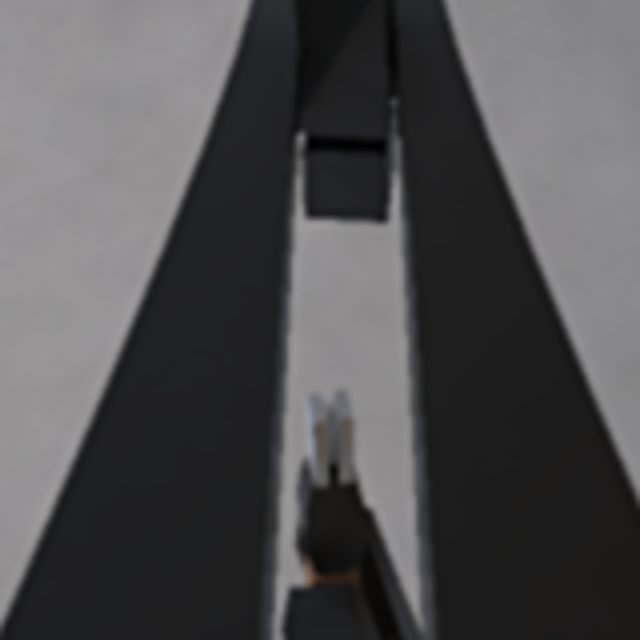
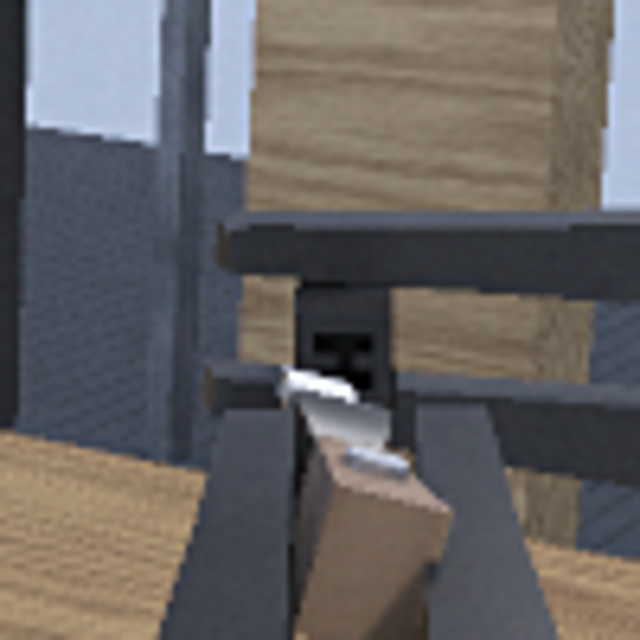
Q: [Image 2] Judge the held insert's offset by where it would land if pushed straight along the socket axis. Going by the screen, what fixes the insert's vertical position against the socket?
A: Bring it lower
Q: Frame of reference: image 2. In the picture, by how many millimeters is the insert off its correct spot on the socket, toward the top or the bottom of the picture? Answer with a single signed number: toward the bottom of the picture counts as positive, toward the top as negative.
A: -2.6 mm
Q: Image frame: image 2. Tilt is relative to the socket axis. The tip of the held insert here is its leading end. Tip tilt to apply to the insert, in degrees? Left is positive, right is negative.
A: -5°
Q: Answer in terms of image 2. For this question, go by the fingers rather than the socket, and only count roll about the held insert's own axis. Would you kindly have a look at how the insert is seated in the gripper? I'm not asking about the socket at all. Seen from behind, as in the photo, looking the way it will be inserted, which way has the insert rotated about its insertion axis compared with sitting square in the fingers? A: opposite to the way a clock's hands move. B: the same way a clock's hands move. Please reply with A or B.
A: B
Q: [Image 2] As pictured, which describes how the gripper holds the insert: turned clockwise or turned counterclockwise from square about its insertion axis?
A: It's held turned clockwise from square.
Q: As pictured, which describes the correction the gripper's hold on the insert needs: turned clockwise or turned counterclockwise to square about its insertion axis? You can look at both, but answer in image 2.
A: It needs to be turned counterclockwise.
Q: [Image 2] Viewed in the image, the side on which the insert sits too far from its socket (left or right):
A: Left
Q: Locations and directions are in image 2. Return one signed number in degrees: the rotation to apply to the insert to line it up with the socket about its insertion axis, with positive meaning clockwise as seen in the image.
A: -16
